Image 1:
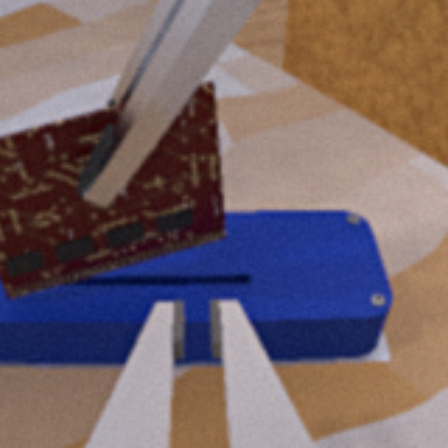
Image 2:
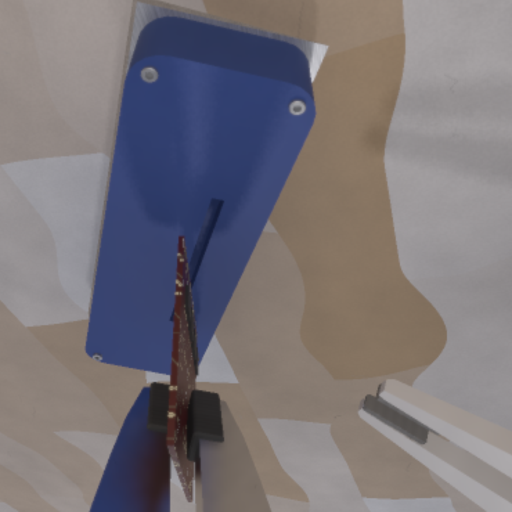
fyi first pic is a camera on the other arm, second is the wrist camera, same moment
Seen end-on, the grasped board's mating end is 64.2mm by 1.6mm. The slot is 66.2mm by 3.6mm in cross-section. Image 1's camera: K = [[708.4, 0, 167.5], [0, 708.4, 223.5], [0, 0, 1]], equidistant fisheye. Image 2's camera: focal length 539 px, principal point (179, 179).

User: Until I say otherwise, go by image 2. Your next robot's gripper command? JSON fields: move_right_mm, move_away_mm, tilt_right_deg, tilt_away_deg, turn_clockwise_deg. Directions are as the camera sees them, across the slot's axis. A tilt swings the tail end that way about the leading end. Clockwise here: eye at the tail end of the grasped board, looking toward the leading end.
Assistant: {"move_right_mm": 0.5, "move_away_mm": -4.9, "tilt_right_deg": -3, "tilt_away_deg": -6, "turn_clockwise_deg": 15}
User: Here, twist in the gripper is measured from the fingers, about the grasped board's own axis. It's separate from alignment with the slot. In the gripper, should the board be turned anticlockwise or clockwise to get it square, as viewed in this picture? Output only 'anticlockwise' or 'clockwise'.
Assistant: clockwise
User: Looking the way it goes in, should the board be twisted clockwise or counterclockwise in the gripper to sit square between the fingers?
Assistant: It should be twisted clockwise in the gripper.
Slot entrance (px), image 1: (135, 280)
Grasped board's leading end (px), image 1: (117, 267)
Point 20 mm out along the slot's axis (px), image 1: (133, 228)
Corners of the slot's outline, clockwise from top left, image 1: (23, 276), (250, 274), (251, 283), (21, 285)
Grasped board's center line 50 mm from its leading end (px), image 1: (84, 126)
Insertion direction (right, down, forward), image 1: [0.01, 0.75, 0.66]
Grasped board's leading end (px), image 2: (189, 292)
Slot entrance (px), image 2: (193, 268)
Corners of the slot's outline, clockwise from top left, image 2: (211, 198), (224, 200), (179, 322), (169, 320)
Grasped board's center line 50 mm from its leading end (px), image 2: (182, 464)
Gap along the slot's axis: 5.7 mm
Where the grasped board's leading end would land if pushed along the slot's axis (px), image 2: (190, 277)
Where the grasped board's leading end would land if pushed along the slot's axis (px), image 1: (118, 281)
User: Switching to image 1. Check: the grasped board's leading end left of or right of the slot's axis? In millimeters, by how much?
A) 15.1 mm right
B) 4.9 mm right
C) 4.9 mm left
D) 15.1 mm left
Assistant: C
